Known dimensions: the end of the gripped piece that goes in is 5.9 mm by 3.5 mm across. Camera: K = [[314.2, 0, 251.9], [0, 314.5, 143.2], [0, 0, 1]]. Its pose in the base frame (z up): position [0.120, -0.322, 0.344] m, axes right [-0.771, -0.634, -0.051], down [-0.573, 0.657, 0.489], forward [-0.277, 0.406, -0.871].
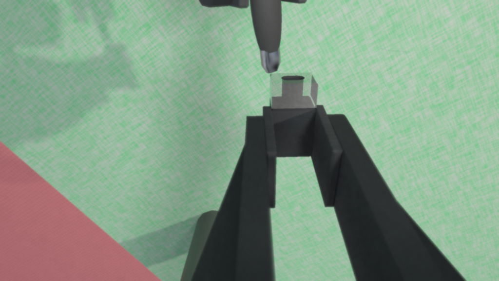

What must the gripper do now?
Swing the gripped piece's tail end 5° to the right and 8° away from the viewer, pivoting on its tip. Roll it 27° clockwise, as seen from its tail end. Shift the gripped piece 6 mm to the right and 1 mm toward the viewer. Then guide it straight in.
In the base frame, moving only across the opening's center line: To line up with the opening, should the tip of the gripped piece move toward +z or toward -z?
+z
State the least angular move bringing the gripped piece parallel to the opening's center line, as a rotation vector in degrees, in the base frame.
[6, 5, -5]
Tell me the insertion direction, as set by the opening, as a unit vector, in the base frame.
[-0.65, 0.76, 0.00]
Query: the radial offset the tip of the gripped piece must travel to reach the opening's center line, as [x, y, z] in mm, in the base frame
[-4.6, -3.9, 1.6]
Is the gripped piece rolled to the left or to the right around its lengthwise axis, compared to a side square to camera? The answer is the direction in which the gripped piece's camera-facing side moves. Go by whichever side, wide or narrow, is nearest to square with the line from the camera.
Right
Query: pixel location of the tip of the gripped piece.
(271, 71)
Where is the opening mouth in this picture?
(292, 77)
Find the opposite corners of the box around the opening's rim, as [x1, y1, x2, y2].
[282, 75, 303, 80]
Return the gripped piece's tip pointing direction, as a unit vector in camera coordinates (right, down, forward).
[0.12, 0.79, 0.60]
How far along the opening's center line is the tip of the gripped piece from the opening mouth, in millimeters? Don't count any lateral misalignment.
2 mm
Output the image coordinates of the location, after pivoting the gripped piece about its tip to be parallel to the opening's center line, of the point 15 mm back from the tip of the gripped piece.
(272, 15)
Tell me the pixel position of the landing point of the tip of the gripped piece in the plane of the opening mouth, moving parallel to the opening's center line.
(271, 76)
